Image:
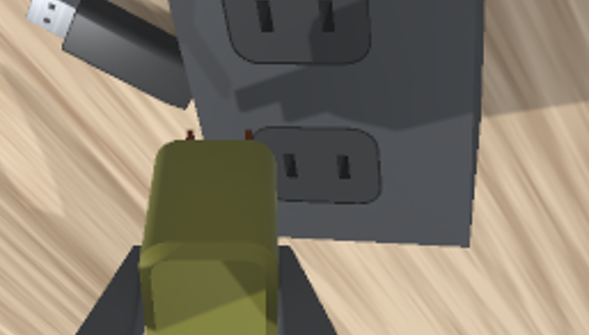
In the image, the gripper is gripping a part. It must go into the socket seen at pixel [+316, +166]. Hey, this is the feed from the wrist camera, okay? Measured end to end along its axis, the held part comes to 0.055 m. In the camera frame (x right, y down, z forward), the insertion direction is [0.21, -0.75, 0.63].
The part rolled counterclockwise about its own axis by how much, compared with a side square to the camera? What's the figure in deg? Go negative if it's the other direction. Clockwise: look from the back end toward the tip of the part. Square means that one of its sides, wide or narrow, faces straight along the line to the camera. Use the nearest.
+4.5

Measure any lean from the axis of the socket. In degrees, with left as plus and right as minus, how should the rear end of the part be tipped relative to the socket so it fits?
+9.7°

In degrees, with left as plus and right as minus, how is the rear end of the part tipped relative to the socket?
-9.7°

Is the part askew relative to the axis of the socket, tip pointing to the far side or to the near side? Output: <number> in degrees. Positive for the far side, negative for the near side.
+12.2

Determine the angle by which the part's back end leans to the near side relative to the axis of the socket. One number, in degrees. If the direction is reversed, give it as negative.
+12.2

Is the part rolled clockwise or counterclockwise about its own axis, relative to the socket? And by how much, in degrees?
7.8 deg clockwise

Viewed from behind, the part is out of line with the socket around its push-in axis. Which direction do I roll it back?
Counterclockwise

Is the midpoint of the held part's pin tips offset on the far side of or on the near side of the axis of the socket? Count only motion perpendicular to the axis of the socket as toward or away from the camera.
near side

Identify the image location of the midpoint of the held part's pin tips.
[219, 141]

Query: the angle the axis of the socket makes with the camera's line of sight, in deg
44.2

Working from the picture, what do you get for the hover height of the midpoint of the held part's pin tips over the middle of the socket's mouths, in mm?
9

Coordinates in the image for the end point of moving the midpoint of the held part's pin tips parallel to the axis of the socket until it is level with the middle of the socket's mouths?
[229, 115]
